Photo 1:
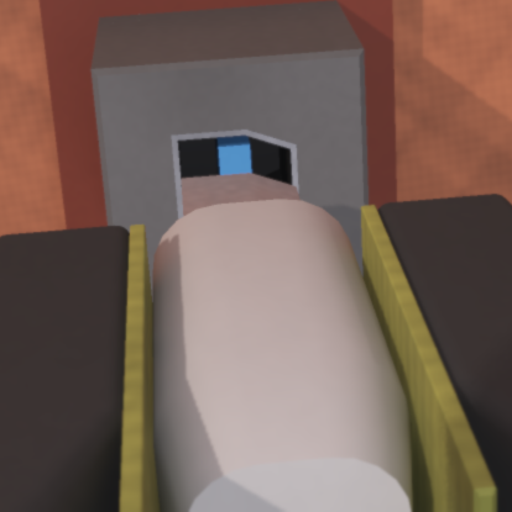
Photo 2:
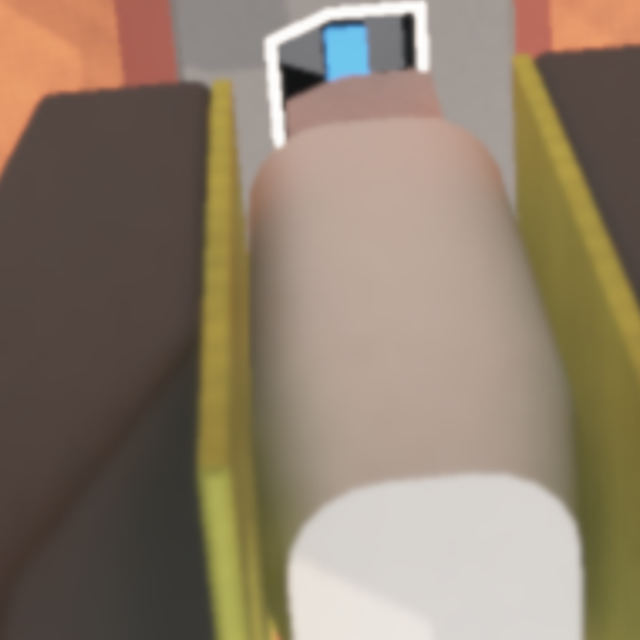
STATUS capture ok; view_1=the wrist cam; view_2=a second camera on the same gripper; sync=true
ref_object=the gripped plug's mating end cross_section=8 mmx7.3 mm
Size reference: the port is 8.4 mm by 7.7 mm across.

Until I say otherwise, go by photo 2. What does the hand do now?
It's lined up and straight, so push it straight in.
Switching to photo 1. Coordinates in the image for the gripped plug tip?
(242, 229)
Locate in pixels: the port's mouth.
(237, 192)
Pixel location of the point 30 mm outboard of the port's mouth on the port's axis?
(274, 414)
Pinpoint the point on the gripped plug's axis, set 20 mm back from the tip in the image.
(267, 382)
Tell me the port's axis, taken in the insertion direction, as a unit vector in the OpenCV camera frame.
[-0.09, -0.35, 0.93]
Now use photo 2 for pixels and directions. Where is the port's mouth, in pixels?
(349, 87)
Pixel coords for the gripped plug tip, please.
(361, 144)
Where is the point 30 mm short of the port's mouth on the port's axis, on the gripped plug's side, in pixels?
(399, 392)
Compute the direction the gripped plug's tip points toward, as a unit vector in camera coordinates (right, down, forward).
[-0.09, -0.35, 0.93]
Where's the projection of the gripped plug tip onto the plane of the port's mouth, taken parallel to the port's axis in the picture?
(352, 90)
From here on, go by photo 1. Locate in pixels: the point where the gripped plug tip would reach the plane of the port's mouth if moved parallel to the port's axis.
(235, 190)
